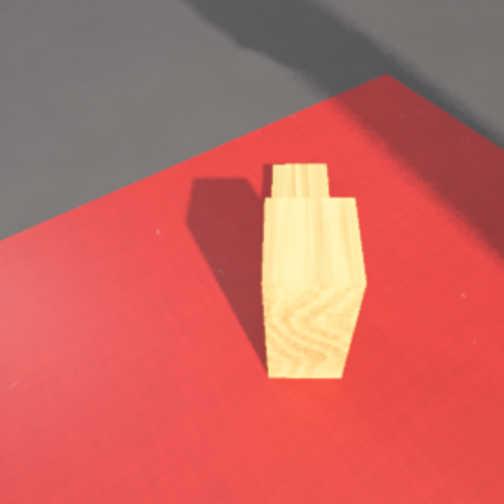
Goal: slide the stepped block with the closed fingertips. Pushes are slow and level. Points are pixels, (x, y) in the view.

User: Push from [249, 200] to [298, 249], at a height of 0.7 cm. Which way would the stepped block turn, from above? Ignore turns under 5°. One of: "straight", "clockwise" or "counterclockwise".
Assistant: clockwise
